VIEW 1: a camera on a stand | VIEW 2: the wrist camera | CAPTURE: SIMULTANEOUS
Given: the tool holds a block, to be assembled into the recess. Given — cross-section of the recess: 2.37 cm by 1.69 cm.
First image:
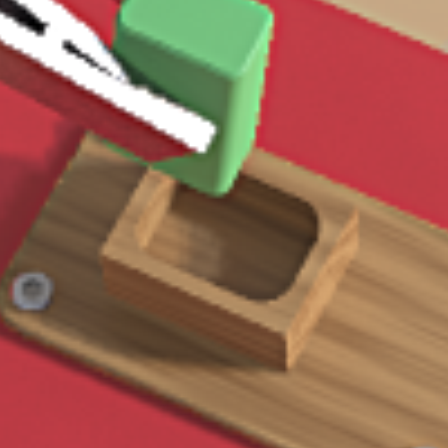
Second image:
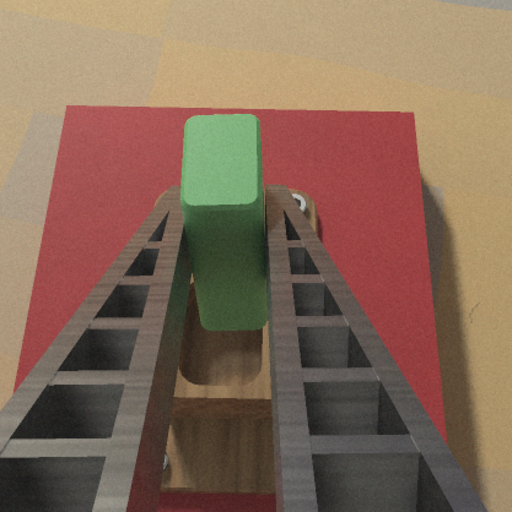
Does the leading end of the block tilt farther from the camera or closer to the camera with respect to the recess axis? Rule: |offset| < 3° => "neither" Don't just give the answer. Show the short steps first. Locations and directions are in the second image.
Leading end at (234, 285)
30 mm back along its center line: (223, 180)
If it were straight, that would be at (230, 196)
The difference has a component of 17.3 px farther from the camera
At about 5.65 px/mm, that's 17.3 / 5.65 = 3.1 mm
Its upper end leans asin(3.1 / 30) = 6° that way, so its leading end points closer to the camera
Final answer: closer

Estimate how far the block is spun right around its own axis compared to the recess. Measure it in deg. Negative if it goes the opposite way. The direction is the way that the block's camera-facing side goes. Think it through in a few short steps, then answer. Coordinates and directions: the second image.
Across its leading end, its midline runs from (205, 286) to (263, 284)
Matched to the recess, that would run from (205, 285) to (263, 285)
So it's rolled about 2° right
Final answer: 2

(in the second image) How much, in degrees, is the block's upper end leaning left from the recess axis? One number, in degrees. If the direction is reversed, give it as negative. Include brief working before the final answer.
Leading end at (234, 285)
30 mm back along its center line: (223, 180)
If it were straight, that would be at (230, 196)
The difference has a component of 6.0 px left
At about 6.7 px/mm, that's 6.0 / 6.7 = 0.9 mm
Its upper end leans asin(0.9 / 30) = 2° that way, so its leading end points right
Final answer: 2

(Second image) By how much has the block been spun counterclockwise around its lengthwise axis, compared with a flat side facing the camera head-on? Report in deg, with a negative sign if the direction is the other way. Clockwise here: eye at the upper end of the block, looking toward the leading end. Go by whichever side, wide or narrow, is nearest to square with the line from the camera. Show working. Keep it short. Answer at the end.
Across its leading end, its midline runs from (205, 286) to (263, 284)
Square to the camera, that would run from (205, 289) to (263, 282)
So it's rolled about 5° clockwise
Final answer: -5

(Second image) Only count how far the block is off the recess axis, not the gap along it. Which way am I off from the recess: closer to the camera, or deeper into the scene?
Closer to the camera.

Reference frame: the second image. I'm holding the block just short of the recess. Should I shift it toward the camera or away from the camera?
I should shift it away from the camera.

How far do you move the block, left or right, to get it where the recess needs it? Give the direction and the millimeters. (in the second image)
2.9 mm left

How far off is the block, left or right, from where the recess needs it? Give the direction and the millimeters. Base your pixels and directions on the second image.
2.9 mm right
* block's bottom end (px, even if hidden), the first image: (178, 139)
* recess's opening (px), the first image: (228, 228)
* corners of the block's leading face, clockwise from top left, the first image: (138, 81), (253, 133), (220, 196), (103, 144)
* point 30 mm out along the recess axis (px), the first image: (219, 130)
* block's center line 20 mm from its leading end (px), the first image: (187, 70)
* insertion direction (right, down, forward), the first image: [-0.03, 0.53, 0.85]
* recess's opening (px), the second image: (221, 329)
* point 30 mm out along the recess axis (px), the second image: (216, 262)
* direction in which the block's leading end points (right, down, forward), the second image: [0.03, 0.65, 0.76]
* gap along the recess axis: 29.7 mm
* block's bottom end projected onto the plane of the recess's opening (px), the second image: (237, 350)
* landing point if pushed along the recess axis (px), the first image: (189, 236)
